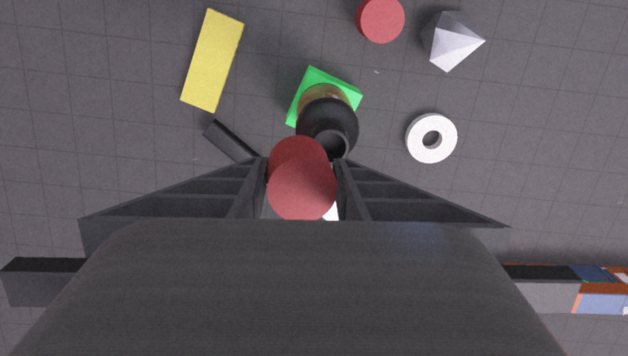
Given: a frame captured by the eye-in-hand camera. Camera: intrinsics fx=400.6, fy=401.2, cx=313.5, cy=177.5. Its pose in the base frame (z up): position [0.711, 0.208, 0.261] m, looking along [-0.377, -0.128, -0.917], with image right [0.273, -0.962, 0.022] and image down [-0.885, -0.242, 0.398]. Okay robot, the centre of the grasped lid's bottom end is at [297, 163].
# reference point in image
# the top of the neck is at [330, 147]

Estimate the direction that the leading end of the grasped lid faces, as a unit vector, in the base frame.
[-0.05, 0.06, -1.00]
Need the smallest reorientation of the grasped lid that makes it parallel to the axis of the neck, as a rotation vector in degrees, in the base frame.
[-3, -3, 0]
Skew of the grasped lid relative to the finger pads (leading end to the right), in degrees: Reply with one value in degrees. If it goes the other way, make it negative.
-4
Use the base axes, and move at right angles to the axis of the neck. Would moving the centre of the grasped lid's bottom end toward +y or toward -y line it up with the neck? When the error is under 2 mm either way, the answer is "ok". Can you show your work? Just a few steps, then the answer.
Move to the right ≈ 13.1 mm, along [0.34, -0.94, 0.00]
Move away from the viewer ≈ 0.6 mm, along [-0.94, -0.34, 0.00]
y: 13.1 × -0.94 + 0.6 × -0.34 = -12.5 mm
Final answer: -y
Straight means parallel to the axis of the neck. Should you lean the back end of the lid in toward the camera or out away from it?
away
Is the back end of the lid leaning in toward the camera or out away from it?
toward
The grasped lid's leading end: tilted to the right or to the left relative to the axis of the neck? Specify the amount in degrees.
4 degrees left
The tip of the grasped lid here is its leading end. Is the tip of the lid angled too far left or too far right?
Too far left
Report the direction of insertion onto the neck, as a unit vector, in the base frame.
[0.00, 0.00, -1.00]
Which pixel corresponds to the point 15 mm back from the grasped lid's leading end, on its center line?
[300, 178]
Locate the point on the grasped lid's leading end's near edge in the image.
[295, 135]
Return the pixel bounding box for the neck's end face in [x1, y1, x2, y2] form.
[311, 129, 349, 165]
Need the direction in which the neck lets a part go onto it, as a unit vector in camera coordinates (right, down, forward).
[-0.02, -0.40, 0.92]
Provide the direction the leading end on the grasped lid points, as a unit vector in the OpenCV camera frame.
[-0.09, -0.36, 0.93]
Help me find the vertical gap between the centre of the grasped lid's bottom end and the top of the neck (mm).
16.7
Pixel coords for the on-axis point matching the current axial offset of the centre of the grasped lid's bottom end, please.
[333, 162]
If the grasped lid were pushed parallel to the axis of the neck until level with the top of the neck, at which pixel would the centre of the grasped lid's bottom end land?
[298, 148]
